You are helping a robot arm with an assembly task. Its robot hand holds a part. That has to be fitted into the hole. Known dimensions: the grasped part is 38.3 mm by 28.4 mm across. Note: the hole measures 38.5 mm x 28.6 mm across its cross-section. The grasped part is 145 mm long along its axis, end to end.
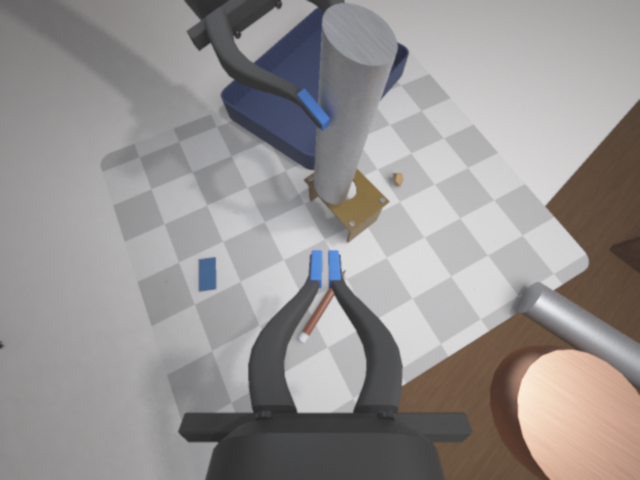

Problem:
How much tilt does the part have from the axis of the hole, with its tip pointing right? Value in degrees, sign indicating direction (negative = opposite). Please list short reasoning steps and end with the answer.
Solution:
Tip at (330, 187)
50 mm back along its center line: (336, 158)
If it were straight, that would be at (332, 154)
The difference has a component of 3.8 px right
At about 1.28 px/mm, that's 3.8 / 1.28 = 3.0 mm
Its tail end leans asin(3.0 / 50) = 3° that way, so its tip points left
Answer: -3

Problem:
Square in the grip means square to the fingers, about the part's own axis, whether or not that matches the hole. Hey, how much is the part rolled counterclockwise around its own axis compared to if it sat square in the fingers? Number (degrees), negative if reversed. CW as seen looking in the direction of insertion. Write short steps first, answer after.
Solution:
Across its tip, its midline runs from (318, 173) to (343, 202)
Square in the fingers, that would run from (318, 173) to (343, 201)
So it's rolled about 1° clockwise
Answer: -1

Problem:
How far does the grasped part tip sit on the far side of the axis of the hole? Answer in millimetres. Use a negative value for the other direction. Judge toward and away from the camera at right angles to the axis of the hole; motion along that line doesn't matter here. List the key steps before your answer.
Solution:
Tip at (330, 187), hole at (340, 184)
Gap along the axis ≈ 10.5 mm
Pushed straight in, it lands at (330, 193)
Its miss has a component of 9.8 px toward the camera
Scale that way ≈ 0.87 px/mm
Offset = 9.8 / 0.87 = 11.3 mm
Answer: -11.3

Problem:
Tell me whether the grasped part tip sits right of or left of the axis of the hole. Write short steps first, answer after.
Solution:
Tip at (330, 187), hole at (340, 184)
Gap along the axis ≈ 10.5 mm
Pushed straight in, it lands at (330, 193)
Its miss has a component of 8.9 px left
Scale that way ≈ 0.99 px/mm
Offset = 8.9 / 0.99 = 9.0 mm
Answer: Left

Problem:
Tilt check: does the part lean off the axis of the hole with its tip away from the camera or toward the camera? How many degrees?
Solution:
3° away

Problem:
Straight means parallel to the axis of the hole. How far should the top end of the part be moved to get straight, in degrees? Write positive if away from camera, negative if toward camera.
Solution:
+3°

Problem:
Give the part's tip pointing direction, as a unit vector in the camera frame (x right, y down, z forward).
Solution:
[-0.07, 0.25, 0.97]
